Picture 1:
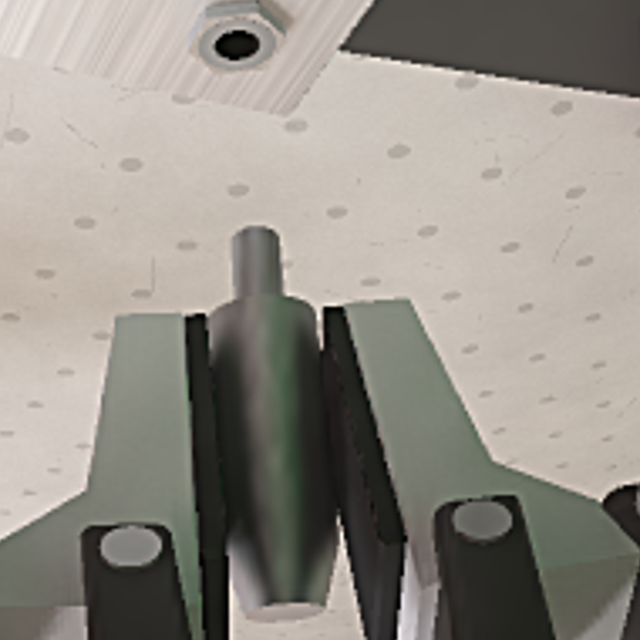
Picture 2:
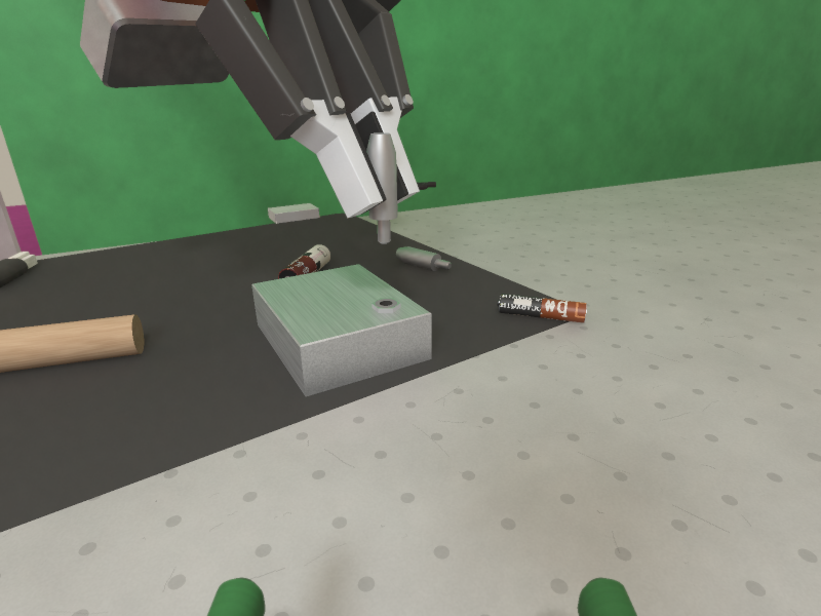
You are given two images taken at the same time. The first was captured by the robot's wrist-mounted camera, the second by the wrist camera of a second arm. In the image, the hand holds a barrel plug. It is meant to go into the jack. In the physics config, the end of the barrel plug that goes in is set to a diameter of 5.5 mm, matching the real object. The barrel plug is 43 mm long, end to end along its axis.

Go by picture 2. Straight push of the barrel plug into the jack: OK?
Yes. It's lined up and straight, so push it straight in.
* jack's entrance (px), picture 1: [237, 45]
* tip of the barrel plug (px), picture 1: [254, 234]
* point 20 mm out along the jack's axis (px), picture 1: [248, 176]
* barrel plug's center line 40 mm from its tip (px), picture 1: [282, 580]
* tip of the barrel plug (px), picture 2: [384, 242]
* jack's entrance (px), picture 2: [386, 303]
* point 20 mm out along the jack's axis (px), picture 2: [384, 260]
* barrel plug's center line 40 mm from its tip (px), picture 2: [380, 143]
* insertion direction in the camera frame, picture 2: [0.01, 0.91, 0.41]
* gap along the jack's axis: 27.9 mm
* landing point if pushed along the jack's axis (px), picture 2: [386, 303]
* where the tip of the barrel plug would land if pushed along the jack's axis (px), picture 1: [237, 45]

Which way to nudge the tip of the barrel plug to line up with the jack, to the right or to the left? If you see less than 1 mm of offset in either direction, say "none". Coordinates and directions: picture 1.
none
